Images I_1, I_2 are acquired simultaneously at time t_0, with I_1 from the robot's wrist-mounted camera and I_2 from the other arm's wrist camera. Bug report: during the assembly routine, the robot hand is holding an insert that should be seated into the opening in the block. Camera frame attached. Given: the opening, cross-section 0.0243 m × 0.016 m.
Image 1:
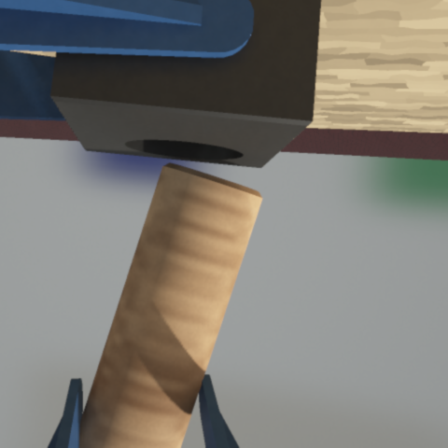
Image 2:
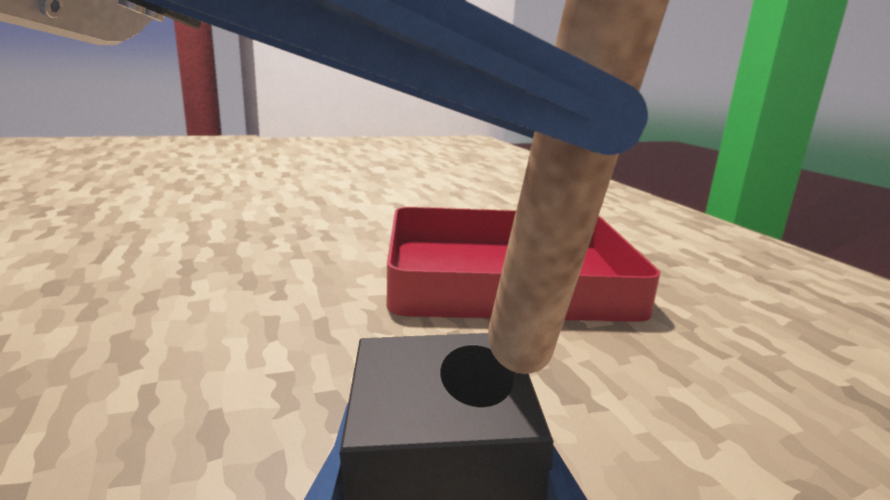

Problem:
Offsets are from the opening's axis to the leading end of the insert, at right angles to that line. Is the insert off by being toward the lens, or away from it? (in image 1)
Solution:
Away from the lens, 11.6 mm.
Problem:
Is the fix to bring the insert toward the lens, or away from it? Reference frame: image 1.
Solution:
Toward the lens, 11.6 mm.
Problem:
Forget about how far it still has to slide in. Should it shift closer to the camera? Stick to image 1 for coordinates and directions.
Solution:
Yes
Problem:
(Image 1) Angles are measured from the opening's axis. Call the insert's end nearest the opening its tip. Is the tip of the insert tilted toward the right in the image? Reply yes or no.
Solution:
yes
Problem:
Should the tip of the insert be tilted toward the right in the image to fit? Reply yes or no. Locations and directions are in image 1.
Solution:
no
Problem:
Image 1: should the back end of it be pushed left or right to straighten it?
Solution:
right
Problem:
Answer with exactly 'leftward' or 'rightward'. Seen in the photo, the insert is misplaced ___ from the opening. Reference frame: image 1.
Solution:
rightward
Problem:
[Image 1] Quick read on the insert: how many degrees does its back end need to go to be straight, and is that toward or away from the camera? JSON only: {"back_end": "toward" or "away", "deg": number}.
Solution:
{"back_end": "toward", "deg": 7}
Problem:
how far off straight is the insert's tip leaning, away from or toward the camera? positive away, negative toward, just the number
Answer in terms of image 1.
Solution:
-7°
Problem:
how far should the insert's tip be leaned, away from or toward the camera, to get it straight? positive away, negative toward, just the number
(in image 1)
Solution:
+7°
